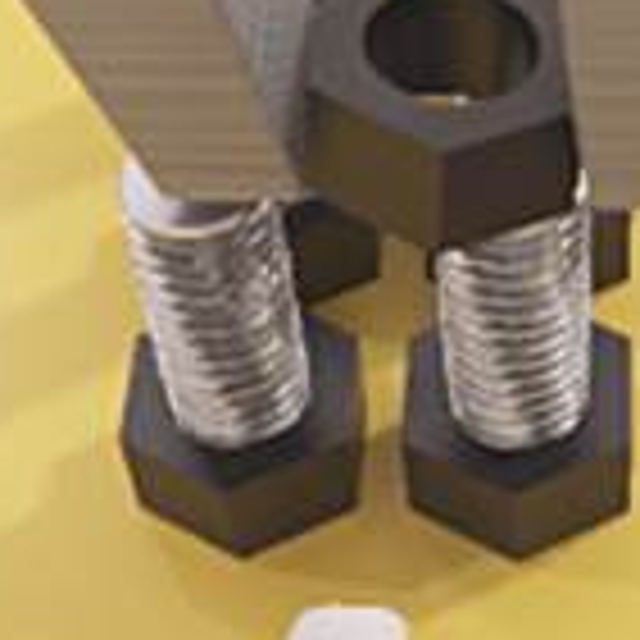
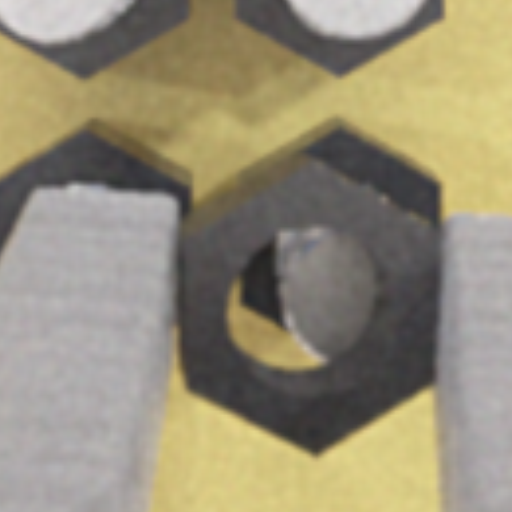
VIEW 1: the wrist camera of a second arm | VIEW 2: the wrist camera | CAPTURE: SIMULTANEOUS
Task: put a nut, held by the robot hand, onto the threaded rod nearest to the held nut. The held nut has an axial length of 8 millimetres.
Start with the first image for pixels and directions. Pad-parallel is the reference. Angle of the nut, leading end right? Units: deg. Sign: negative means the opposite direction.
-8
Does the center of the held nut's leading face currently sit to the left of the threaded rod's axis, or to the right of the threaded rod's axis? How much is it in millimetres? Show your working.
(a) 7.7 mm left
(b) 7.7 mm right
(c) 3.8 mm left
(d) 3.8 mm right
Leading end at [445, 152], threaded rod at [508, 176]
Gap along the axis ≈ 1.1 mm
Pushed straight on, it lands at [446, 165]
Its miss has a component of 61.4 px left
Scale that way ≈ 16.18 px/mm
Offset = 61.4 / 16.18 = 3.8 mm
Answer: c
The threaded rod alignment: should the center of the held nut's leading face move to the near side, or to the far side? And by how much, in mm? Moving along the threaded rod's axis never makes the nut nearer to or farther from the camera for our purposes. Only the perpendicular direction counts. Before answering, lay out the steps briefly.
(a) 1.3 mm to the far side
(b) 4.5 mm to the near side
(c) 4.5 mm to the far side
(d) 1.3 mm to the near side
The first image: leading end at [445, 152], threaded rod at [508, 176]
The second image: leading end at [296, 289], threaded rod at [355, 299]
Let g be the gap along the axis, d the offset away from the first image's camera, and s the offset to the right in the first image
s ≈ -3.8 mm
In the first image it looks 1.6 mm out along the axis: 0.71 g + 0.71 d + 0.01 s = 1.6
In the second image it looks -1.6 mm out along the axis: 0.21 g - 0.96 d + 0.16 s = -1.6
Solving: g = 1.0 mm, d = 1.3 mm
Answer: d
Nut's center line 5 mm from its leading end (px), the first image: [449, 89]
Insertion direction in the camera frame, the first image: [0.03, 0.58, 0.82]
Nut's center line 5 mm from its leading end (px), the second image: [306, 302]
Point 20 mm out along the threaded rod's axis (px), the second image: [374, 372]
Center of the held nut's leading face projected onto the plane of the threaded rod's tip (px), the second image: [296, 286]
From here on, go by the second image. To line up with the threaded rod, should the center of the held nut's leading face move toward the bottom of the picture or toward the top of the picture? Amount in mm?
Down, 1.0 mm
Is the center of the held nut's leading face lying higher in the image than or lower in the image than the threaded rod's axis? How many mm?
Higher, 1.0 mm
